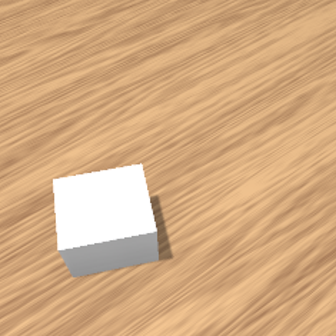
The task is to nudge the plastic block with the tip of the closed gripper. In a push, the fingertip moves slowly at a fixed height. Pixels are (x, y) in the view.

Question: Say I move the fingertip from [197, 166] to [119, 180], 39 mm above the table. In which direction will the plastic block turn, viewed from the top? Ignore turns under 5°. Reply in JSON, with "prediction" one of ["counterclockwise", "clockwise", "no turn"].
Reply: {"prediction": "counterclockwise"}
